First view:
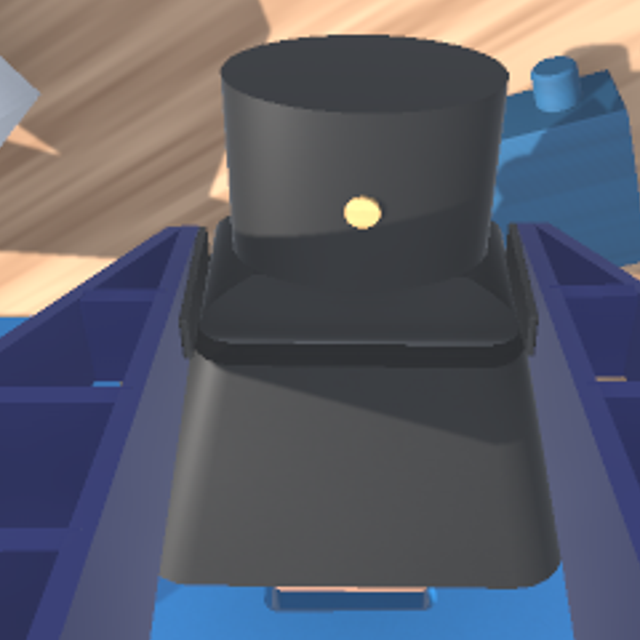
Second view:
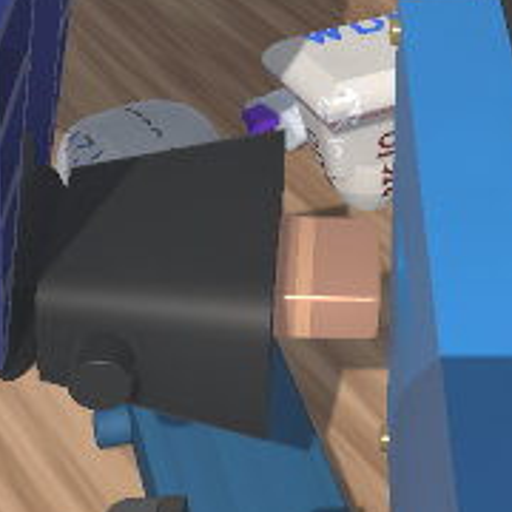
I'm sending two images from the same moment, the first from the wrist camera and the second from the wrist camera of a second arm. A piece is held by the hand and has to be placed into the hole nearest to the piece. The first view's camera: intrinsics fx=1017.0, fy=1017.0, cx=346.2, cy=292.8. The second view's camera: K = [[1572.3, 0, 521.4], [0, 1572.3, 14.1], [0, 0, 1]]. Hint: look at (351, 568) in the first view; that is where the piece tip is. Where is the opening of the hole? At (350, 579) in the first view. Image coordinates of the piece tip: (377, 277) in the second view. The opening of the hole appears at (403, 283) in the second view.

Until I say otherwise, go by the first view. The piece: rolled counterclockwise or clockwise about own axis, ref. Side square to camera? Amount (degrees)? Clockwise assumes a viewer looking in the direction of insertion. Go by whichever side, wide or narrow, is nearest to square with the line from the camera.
1° counterclockwise
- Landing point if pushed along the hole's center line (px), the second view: (403, 276)
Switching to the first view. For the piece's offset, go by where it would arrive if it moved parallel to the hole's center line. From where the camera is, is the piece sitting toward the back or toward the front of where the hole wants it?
front
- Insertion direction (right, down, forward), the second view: [0.99, 0.00, 0.13]
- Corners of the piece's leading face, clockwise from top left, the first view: (280, 546), (421, 547), (424, 592), (277, 590)
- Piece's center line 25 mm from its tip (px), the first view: (354, 456)
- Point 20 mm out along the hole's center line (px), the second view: (278, 286)
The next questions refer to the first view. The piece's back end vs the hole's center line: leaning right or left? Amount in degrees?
2° right
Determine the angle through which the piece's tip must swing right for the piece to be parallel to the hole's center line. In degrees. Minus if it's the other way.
2
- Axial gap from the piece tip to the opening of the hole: 4.2 mm
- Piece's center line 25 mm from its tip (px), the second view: (221, 273)
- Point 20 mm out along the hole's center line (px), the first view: (348, 490)
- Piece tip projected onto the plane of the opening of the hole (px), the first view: (351, 586)
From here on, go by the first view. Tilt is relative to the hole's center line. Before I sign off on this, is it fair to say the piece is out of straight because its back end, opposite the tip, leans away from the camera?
No
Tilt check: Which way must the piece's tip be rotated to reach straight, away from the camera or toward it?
The tip must be rotated 2° toward the camera.
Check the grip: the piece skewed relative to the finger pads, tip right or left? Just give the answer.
Left
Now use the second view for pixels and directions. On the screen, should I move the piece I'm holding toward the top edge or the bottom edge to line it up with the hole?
bottom
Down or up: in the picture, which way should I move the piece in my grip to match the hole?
down
